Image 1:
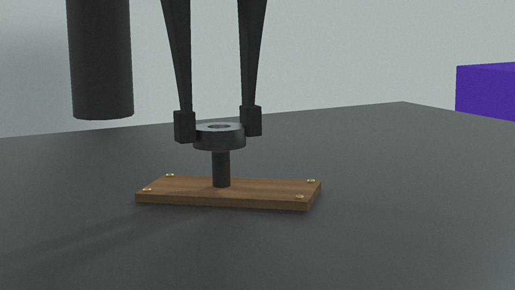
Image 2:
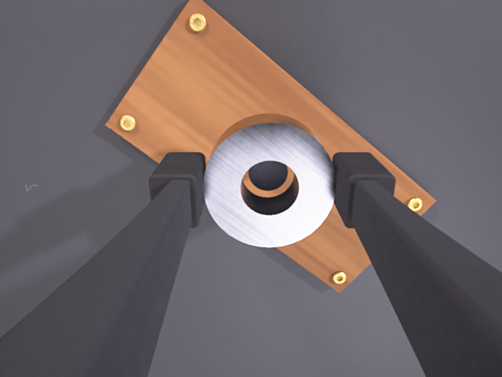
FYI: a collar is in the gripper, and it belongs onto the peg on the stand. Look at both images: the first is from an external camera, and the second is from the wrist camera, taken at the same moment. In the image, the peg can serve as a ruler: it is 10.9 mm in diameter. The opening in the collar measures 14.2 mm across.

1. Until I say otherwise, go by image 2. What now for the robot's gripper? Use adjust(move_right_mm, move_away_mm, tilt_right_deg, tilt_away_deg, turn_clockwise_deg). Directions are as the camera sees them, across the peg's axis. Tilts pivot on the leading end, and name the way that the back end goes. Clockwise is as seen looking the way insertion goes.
adjust(0.1, 1.0, 0, 0, 0)
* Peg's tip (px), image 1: (220, 151)
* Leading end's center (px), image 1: (219, 146)
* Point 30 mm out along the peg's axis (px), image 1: (219, 101)
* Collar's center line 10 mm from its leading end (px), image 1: (219, 129)
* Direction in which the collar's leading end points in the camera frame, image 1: [0.02, 0.98, 0.19]
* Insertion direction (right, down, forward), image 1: [0.02, 0.98, 0.19]
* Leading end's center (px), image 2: (267, 172)
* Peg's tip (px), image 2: (268, 172)
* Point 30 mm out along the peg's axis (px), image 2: (273, 219)
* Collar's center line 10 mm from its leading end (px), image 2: (269, 185)
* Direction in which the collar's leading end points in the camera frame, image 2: [0.00, -0.36, 0.93]
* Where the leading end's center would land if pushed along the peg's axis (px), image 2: (267, 169)
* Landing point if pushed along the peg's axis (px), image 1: (219, 150)
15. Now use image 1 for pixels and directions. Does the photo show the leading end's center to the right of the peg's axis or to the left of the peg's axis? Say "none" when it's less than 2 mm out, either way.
none
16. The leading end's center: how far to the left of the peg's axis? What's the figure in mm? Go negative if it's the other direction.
0.5
